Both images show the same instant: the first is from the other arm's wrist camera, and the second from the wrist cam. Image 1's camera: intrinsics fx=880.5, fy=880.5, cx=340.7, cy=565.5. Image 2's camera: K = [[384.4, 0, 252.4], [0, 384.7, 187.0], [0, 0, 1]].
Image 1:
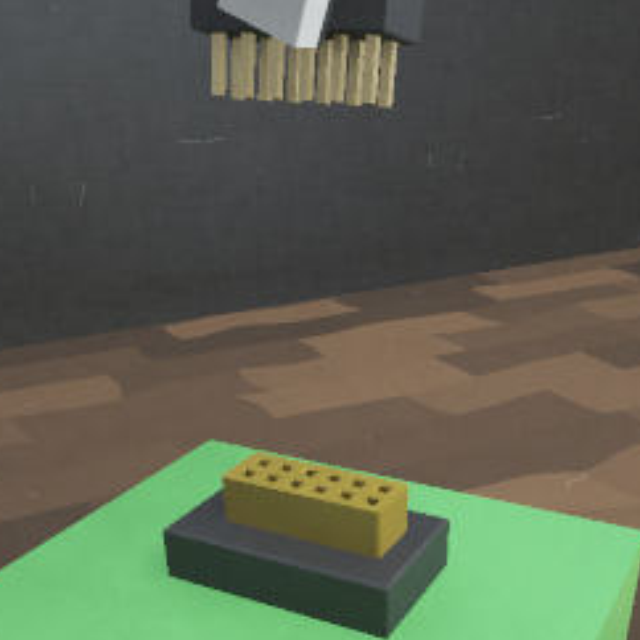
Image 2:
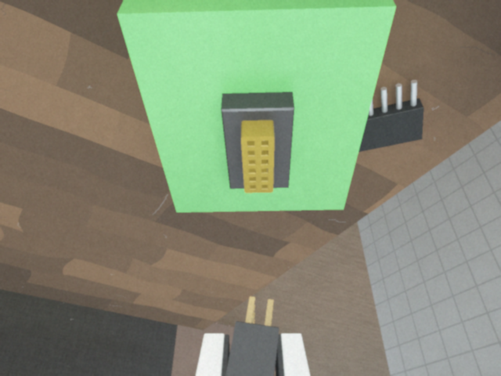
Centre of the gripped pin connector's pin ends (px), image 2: (260, 318)
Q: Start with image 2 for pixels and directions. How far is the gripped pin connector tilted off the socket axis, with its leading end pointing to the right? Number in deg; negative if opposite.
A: 9
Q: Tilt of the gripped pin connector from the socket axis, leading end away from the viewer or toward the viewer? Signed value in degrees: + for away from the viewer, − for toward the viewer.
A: 1
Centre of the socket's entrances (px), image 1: (313, 480)
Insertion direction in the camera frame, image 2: [0.00, -0.77, 0.64]
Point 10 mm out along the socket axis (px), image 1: (312, 429)
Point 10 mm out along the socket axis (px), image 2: (258, 186)
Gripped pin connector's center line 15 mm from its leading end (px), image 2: (253, 371)
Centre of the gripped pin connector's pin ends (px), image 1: (299, 101)
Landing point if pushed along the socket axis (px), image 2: (258, 167)
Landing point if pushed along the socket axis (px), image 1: (312, 480)
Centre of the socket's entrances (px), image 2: (258, 166)
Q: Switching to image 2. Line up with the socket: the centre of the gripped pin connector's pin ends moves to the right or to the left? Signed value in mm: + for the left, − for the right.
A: 0.0
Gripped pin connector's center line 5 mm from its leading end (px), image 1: (301, 62)
